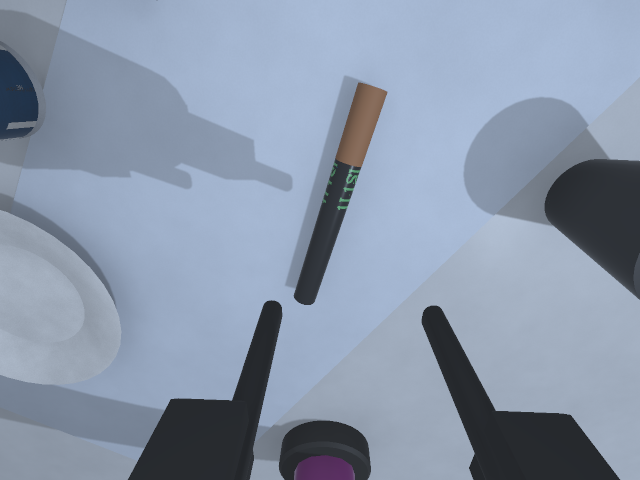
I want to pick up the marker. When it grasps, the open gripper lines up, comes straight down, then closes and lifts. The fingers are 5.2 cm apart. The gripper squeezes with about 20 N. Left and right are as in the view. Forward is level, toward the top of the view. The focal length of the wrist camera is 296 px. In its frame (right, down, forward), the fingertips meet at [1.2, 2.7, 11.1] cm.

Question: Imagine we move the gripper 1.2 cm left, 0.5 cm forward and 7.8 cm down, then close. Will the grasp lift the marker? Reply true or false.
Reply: false

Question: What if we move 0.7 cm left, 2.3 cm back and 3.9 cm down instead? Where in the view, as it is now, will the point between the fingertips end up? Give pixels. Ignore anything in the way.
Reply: [330, 300]

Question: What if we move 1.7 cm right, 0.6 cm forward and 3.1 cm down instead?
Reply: [384, 260]
